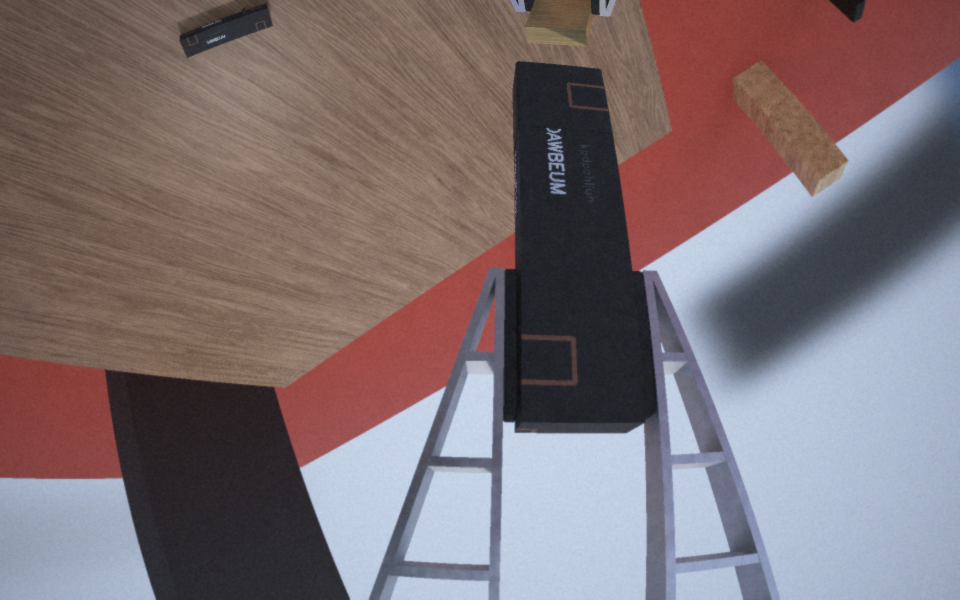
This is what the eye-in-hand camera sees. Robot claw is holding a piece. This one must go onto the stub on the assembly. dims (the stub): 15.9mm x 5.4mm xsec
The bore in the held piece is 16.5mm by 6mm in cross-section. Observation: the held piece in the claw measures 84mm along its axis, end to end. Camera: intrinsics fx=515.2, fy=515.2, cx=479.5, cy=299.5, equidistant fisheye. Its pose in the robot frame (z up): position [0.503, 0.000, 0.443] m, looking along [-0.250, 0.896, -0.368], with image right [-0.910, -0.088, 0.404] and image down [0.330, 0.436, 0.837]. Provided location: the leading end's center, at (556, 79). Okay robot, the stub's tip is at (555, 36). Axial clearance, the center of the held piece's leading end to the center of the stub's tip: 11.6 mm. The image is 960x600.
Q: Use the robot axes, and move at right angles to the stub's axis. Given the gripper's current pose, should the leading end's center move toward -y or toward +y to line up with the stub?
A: -y
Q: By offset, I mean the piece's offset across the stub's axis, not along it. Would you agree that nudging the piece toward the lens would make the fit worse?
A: No
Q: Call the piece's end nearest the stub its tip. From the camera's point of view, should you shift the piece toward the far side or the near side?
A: The near side
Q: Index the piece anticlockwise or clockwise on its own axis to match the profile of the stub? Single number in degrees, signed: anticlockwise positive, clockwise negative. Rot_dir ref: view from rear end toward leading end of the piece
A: 13
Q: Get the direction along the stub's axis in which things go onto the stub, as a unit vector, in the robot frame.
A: [-0.62, -0.09, -0.78]
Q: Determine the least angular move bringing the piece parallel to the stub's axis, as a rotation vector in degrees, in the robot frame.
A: [-3, 13, 1]
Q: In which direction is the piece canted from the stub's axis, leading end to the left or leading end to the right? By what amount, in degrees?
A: left, 13°
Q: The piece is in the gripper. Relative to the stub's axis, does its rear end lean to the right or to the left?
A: right
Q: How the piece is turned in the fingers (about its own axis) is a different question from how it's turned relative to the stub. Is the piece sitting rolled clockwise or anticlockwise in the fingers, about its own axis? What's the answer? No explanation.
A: clockwise
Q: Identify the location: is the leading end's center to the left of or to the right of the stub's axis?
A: right
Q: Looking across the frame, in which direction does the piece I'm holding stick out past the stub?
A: To the right.
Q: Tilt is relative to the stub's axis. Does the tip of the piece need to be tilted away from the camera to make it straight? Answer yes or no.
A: no
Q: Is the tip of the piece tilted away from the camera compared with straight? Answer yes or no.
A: yes
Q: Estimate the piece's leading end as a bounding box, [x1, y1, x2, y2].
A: [512, 60, 601, 98]
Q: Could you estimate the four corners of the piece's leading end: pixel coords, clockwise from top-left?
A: (516, 60), (601, 68), (593, 98), (512, 91)
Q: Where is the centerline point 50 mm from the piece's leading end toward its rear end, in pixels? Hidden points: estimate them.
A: (570, 251)
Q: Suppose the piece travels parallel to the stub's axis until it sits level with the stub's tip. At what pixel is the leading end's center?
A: (563, 52)
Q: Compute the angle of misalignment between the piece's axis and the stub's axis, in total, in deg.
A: 14°
